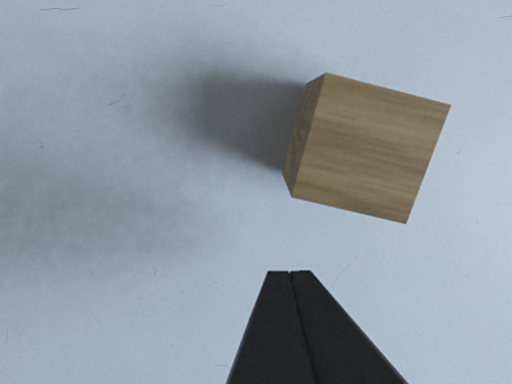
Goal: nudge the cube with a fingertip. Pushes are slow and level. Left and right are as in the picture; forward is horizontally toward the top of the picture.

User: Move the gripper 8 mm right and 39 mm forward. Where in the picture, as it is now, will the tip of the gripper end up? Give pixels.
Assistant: (318, 155)

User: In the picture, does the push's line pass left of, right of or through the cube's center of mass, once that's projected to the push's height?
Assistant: Left of it

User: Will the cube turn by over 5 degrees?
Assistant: Yes.
